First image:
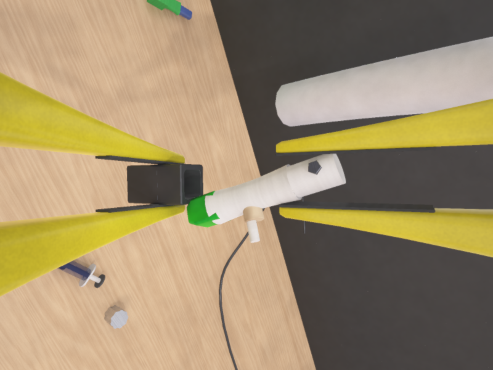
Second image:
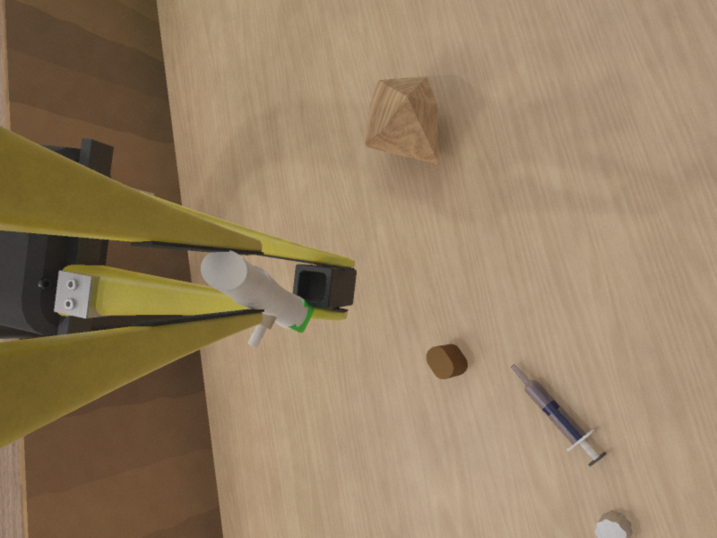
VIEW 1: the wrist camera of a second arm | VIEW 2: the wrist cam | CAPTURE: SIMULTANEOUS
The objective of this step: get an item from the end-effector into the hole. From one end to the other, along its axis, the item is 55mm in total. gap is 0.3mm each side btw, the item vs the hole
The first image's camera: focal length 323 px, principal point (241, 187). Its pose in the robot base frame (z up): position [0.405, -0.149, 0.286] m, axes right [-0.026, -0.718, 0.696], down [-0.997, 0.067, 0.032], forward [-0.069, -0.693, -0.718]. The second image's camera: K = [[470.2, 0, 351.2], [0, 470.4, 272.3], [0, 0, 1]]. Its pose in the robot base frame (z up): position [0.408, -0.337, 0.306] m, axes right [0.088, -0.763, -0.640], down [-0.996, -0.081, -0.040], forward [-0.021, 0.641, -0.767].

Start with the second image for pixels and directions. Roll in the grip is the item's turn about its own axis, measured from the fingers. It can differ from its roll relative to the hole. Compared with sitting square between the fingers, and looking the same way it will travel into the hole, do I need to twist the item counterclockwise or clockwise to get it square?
counterclockwise
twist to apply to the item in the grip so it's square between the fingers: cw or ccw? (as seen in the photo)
ccw
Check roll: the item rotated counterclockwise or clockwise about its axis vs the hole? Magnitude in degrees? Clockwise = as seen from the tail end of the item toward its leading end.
Clockwise, 14°
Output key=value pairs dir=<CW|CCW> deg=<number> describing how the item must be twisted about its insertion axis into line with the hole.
dir=CCW deg=14
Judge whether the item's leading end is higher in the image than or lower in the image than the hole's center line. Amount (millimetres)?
Lower, 10.7 mm
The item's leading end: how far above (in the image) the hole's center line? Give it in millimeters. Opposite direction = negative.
-10.7
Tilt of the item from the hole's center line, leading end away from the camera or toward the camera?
Away
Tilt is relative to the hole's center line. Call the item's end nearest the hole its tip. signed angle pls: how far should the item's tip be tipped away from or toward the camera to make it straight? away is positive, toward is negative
-7°
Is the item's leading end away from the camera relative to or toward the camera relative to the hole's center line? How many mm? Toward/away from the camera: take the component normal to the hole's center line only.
Away, 5.0 mm
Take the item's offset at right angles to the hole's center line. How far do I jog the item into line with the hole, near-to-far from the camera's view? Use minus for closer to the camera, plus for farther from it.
-5.0 mm
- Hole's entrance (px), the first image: (193, 183)
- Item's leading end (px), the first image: (192, 215)
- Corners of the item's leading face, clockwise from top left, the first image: (186, 205), (197, 208), (199, 225), (188, 223)
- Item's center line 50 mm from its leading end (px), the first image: (324, 172)
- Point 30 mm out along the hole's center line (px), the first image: (267, 184)
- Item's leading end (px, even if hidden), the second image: (300, 317)
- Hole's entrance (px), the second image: (311, 286)
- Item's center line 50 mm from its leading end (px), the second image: (232, 275)
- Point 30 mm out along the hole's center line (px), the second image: (268, 288)
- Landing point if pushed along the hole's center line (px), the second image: (302, 317)
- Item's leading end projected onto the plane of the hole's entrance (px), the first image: (190, 215)
